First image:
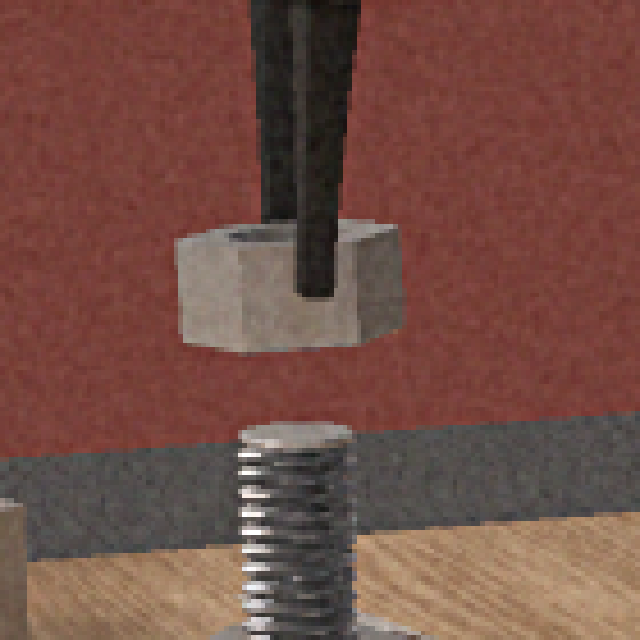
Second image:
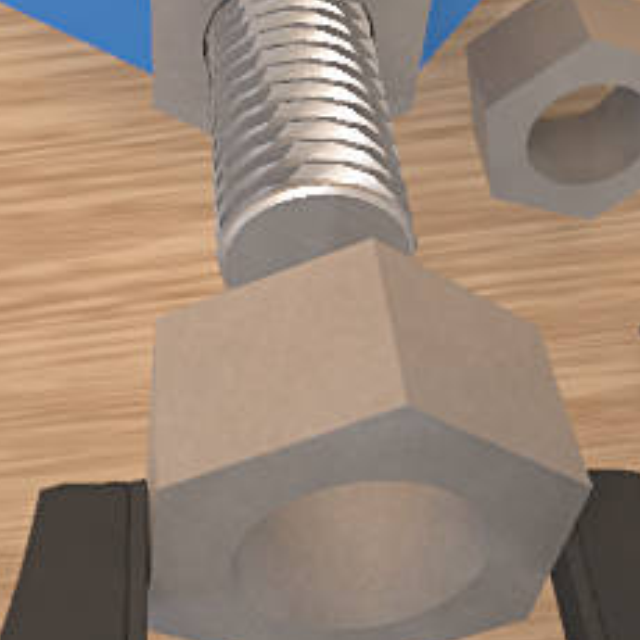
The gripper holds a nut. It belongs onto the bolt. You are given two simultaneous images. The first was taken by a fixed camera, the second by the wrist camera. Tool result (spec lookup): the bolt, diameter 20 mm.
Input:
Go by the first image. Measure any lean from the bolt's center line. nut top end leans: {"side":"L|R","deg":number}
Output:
{"side":"L","deg":3}
